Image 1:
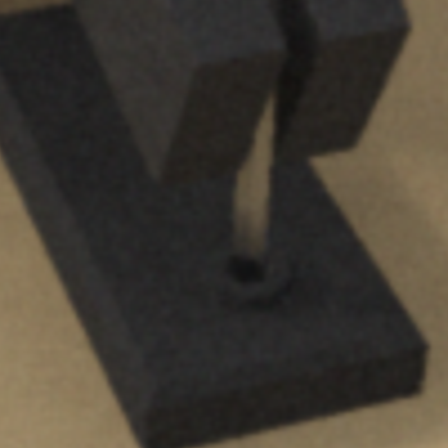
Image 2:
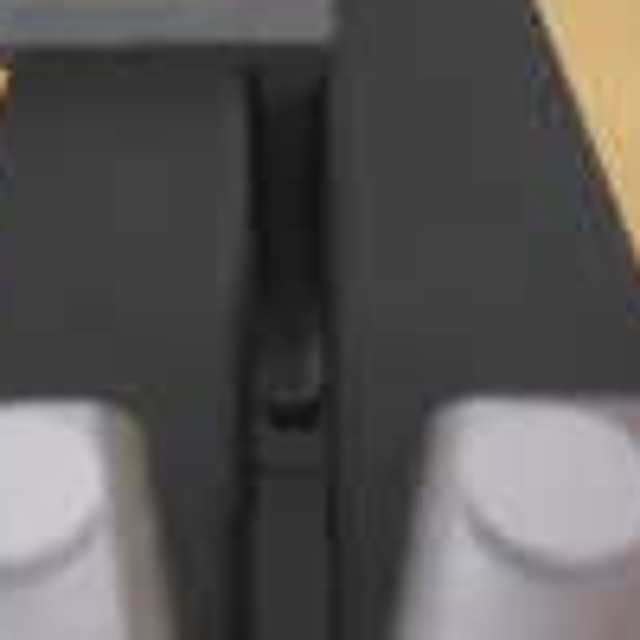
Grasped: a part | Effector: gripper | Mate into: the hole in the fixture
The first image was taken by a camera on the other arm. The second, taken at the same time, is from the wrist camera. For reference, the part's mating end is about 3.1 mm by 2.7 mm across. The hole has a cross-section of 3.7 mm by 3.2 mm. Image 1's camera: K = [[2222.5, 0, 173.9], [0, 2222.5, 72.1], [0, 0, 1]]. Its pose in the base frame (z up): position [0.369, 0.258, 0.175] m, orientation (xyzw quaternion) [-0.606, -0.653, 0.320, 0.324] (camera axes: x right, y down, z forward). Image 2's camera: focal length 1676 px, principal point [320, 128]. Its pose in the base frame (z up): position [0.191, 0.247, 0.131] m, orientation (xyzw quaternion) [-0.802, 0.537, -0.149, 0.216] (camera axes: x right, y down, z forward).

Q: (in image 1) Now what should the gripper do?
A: It's lined up and straight, so guide it straight in.

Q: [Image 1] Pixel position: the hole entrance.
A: [248, 268]

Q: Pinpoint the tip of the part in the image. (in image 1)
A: [249, 247]

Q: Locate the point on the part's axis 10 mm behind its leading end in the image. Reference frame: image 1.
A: [255, 156]

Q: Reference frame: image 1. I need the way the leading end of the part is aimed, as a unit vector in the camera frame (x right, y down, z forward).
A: [-0.03, 0.81, 0.58]

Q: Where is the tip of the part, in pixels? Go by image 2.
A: [292, 381]

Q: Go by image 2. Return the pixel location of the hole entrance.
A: [292, 397]

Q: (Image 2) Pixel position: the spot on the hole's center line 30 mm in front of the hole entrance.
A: [286, 101]

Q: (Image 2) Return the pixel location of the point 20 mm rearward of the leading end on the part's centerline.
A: [288, 201]

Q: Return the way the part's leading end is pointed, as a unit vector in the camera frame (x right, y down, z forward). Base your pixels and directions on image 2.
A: [-0.01, 0.50, 0.87]

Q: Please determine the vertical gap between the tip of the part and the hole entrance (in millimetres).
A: 2.4

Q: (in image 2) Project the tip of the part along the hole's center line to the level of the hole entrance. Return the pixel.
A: [292, 398]

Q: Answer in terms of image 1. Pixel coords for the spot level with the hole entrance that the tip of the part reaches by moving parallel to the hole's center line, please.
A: [247, 268]
